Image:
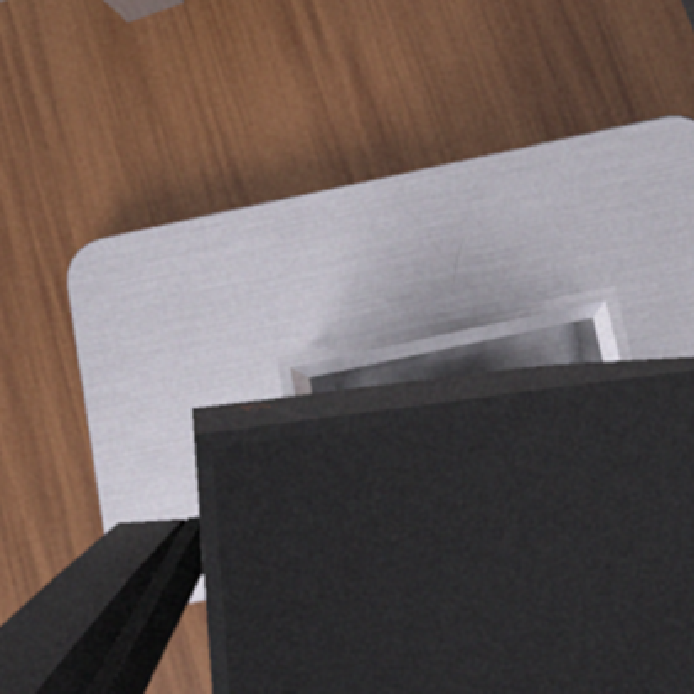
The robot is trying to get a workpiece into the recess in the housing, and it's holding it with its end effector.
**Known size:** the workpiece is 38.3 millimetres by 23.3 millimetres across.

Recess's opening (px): (470, 443)
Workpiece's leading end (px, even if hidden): (388, 499)
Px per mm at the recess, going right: 7.2
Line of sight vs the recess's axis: 7°
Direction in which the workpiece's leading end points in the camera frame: [-0.23, 0.20, 0.95]
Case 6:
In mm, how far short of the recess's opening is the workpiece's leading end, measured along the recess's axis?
Can't tell exactly from nearly end-on: roughly 26 to 41 mm. A side view would help.
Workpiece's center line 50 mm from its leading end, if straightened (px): (311, 677)
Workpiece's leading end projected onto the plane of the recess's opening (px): (407, 455)
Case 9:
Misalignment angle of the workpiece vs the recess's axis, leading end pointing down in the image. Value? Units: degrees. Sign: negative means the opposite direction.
3
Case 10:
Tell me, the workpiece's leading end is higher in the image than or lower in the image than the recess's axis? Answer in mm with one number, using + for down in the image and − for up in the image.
2
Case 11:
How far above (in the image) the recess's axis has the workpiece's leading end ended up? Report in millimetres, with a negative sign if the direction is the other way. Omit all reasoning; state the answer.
-2
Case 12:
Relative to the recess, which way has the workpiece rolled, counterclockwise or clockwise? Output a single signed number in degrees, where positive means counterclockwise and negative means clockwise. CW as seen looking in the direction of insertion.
-5
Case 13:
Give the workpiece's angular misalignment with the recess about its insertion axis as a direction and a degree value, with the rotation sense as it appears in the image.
clockwise 5 deg
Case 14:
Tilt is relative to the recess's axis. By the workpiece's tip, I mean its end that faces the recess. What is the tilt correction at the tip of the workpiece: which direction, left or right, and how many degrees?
Right, 16°
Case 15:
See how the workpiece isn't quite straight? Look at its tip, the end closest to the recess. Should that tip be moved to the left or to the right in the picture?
Right
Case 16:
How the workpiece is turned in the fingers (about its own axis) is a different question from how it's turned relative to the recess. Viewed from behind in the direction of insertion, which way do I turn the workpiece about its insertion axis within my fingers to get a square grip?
Clockwise
